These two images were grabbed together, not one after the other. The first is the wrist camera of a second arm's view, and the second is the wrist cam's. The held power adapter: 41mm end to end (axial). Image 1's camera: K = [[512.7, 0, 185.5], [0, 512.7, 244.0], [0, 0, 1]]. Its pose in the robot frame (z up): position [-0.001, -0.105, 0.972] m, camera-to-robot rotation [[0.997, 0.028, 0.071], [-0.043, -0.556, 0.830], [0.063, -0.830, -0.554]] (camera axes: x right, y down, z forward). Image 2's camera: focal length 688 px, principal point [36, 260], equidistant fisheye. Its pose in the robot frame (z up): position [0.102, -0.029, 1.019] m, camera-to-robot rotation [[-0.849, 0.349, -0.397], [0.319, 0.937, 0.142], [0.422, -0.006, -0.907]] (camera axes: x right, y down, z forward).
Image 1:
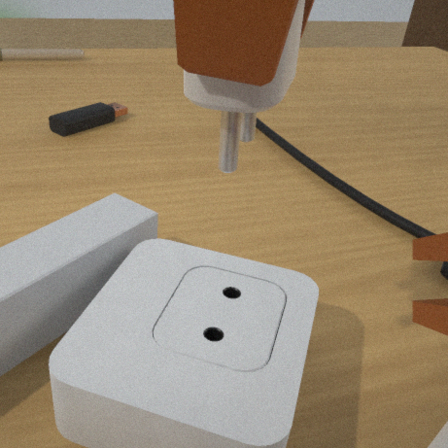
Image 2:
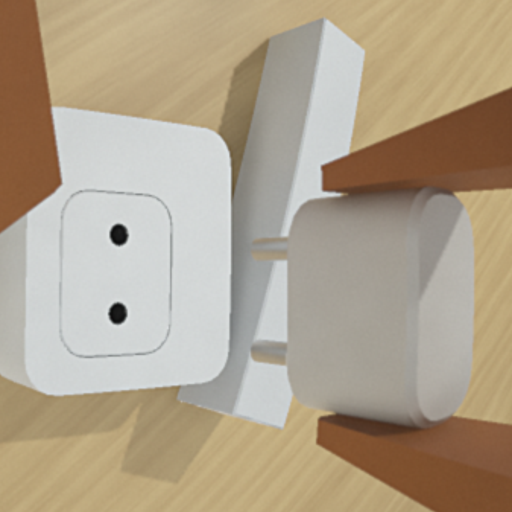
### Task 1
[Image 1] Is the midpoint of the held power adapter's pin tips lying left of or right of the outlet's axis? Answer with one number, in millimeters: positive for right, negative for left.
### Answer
-2
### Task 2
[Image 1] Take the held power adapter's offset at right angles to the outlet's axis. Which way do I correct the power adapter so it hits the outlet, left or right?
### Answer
right
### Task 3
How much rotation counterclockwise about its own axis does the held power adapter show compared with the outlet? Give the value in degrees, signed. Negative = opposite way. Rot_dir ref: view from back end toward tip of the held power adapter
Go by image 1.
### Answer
1
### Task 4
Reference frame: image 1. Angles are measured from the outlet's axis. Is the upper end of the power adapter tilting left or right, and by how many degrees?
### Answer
Left, 3 degrees
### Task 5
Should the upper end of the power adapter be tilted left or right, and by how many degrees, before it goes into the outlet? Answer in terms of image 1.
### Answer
Right, 3 degrees
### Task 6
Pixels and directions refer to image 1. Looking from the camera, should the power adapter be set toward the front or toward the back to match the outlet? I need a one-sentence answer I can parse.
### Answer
It should be set toward the front.
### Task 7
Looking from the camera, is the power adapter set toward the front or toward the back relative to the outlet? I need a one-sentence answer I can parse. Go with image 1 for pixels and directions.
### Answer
It is set toward the back.
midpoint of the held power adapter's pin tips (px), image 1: [237, 153]
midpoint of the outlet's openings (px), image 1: [223, 312]
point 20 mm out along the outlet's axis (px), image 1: [231, 254]
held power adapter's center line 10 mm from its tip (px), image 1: [240, 113]
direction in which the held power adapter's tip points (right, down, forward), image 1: [-0.02, 0.84, 0.55]
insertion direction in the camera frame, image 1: [-0.06, 0.83, 0.55]
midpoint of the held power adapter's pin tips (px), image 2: [257, 300]
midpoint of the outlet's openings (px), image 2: [118, 274]
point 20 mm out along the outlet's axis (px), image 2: [167, 275]
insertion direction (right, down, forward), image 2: [-0.42, 0.01, 0.91]
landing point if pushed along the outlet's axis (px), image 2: [127, 292]
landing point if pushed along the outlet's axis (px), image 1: [218, 300]
